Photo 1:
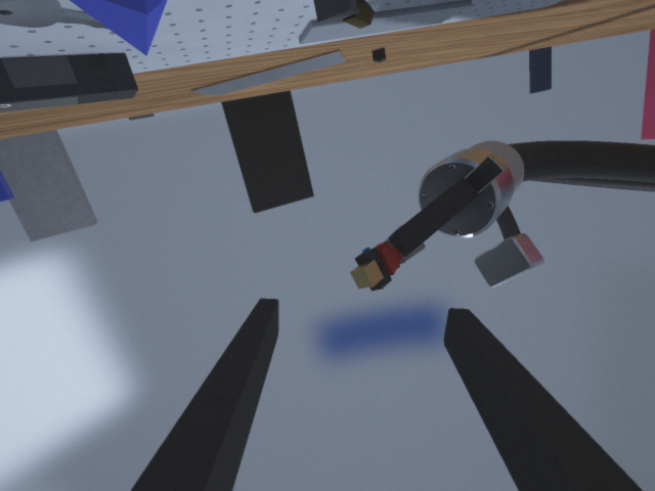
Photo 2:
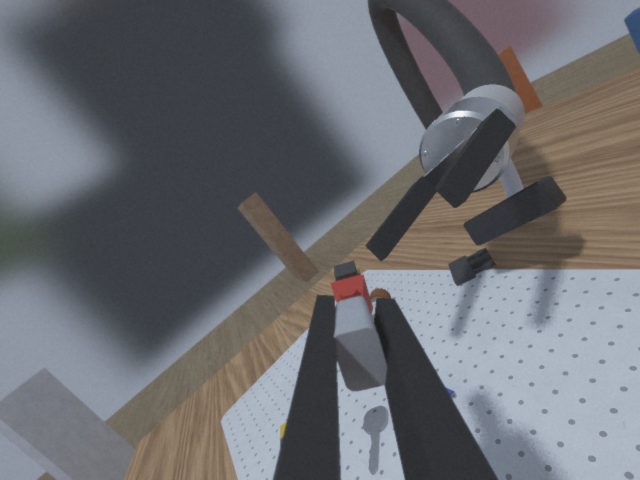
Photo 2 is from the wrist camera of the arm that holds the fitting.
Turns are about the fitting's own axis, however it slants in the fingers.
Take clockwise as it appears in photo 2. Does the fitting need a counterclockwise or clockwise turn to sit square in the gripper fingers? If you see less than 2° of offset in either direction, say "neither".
clockwise
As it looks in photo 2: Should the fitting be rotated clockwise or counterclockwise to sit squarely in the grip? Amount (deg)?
19° clockwise
